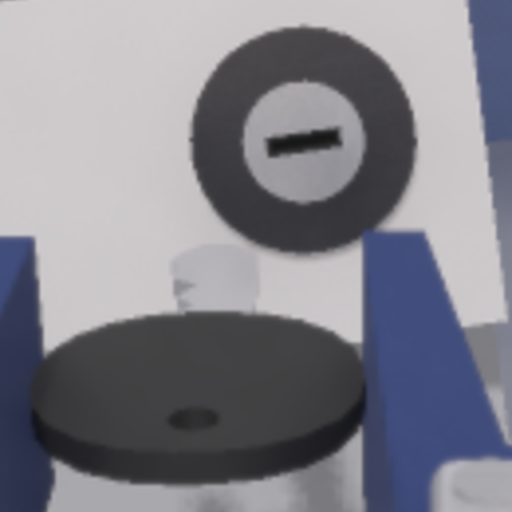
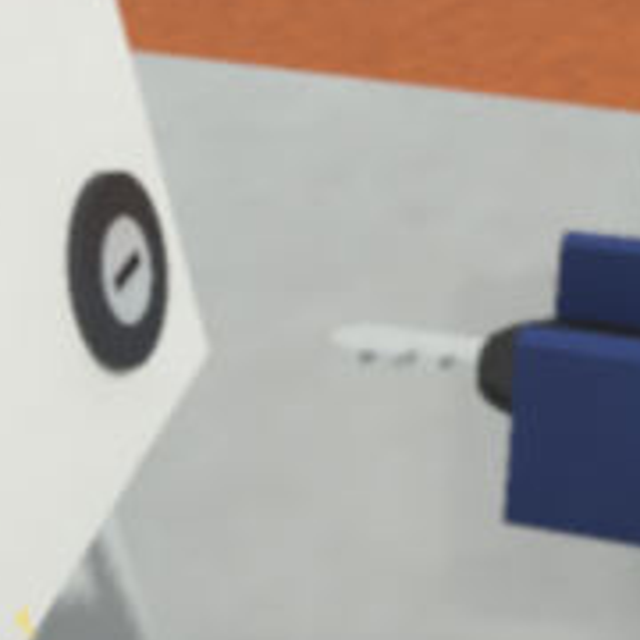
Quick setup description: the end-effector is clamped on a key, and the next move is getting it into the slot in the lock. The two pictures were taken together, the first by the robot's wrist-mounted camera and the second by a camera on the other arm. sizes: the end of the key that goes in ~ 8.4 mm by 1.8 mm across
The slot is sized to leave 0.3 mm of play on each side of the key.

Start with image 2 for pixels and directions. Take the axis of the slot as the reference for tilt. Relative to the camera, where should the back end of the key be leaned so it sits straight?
Toward the camera
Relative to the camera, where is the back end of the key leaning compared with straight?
Away from the camera
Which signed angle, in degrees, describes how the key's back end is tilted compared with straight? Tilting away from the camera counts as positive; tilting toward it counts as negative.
+3°
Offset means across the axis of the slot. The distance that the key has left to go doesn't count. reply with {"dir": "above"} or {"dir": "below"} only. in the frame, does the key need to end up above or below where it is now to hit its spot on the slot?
{"dir": "above"}
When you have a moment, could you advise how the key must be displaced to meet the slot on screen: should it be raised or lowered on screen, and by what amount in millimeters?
Raised, 9.8 mm
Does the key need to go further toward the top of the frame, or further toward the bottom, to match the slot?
Further toward the top
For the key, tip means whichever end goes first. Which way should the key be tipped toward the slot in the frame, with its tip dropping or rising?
dropping
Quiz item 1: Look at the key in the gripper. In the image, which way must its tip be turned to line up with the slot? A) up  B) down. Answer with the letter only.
B
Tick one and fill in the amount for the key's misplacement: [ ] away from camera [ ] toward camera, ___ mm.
Toward camera, 5.8 mm
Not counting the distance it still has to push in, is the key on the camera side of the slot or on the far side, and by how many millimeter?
On the camera side, 5.8 mm.
